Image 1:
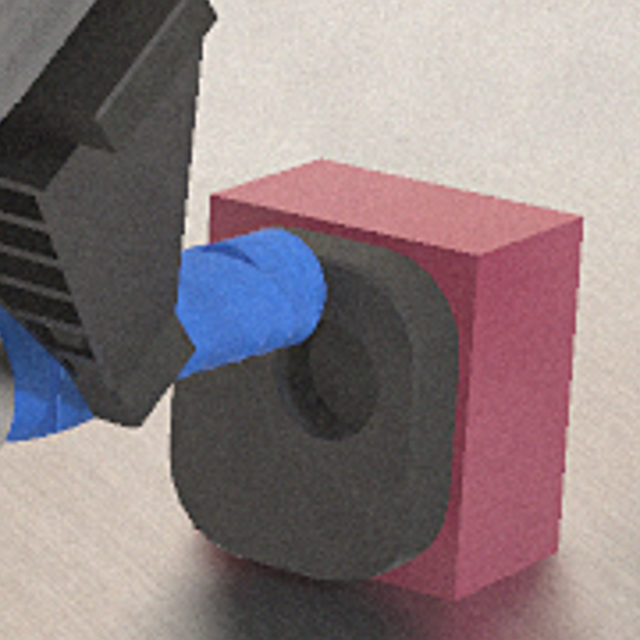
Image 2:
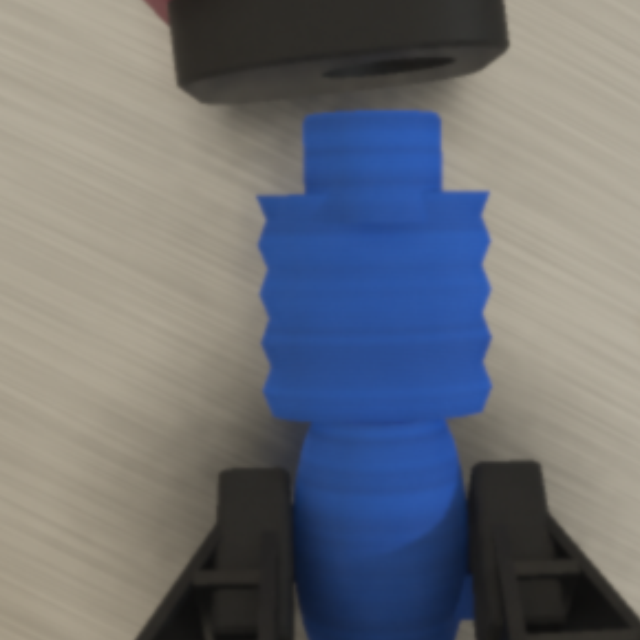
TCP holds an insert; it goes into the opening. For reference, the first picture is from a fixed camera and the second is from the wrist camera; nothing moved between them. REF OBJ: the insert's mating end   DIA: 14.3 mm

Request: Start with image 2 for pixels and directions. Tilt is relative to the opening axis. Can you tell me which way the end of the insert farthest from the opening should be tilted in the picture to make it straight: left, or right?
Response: Right
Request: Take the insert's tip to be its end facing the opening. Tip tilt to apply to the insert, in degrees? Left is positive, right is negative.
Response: +5°
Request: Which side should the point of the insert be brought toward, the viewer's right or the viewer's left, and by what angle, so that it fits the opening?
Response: The viewer's left, 5°
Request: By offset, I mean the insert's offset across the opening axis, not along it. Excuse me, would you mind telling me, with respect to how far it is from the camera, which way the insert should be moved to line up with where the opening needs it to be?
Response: Farther from the camera
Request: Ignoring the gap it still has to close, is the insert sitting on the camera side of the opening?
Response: Yes
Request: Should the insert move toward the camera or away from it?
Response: away
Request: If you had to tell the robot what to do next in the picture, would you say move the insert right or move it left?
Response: I'd say move it right.
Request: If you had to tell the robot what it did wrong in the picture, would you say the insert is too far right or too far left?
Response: I'd say it's too far left.
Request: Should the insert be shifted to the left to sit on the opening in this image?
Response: No
